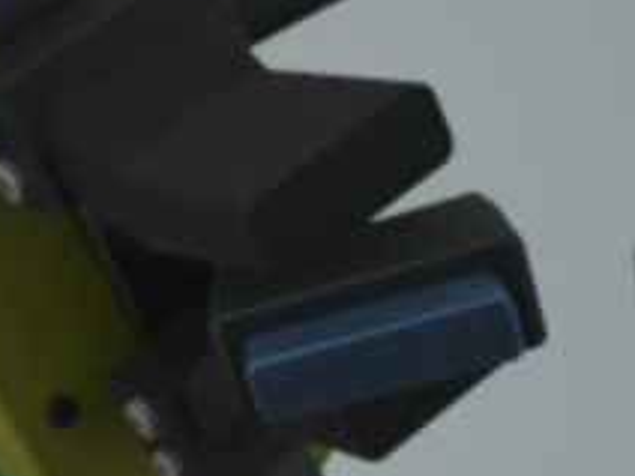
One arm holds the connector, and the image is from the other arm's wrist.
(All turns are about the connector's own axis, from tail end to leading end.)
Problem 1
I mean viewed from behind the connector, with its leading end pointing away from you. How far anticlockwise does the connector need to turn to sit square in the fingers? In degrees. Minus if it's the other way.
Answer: -7
